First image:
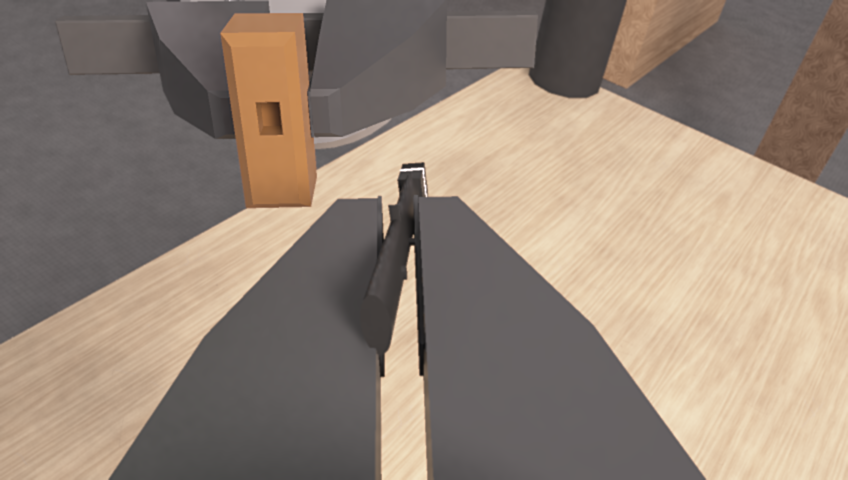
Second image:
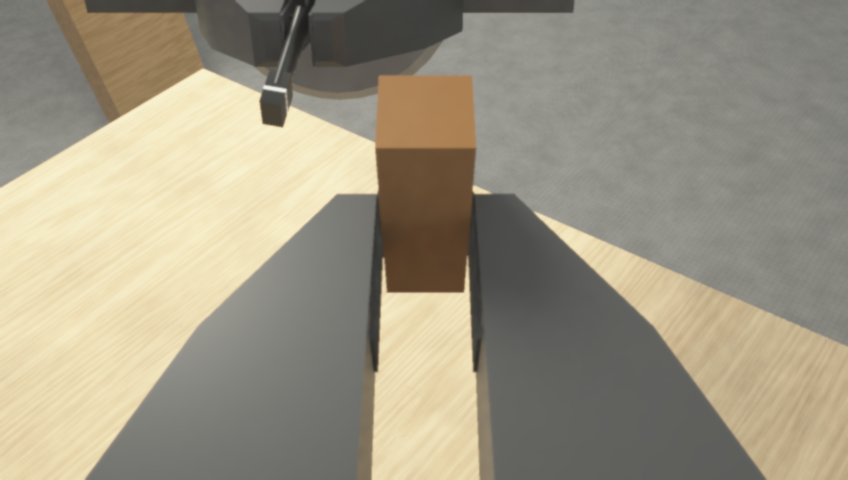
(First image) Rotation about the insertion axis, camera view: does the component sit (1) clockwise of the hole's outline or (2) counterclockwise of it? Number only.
2
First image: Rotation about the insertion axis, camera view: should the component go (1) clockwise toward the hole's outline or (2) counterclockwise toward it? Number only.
1
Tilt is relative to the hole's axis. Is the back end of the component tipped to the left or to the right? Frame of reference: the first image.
left
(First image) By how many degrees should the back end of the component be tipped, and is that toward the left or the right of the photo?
8°, toward the right.
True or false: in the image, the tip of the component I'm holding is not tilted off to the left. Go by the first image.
True
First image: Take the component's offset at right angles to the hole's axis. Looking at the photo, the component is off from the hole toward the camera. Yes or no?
No
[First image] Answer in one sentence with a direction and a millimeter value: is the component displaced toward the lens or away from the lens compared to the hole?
It is displaced 1 mm away from the lens.
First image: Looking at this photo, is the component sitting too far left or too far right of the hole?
It's sitting too far right.
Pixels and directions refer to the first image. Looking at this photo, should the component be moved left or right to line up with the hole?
It should be moved left.
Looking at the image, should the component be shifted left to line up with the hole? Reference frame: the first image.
Yes
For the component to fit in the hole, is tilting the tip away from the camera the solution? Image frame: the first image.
No
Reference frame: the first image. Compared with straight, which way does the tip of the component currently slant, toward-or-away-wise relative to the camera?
Away from the camera
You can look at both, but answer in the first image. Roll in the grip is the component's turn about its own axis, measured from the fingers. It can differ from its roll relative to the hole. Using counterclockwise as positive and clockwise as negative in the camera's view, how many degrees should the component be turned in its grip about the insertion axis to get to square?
-6°
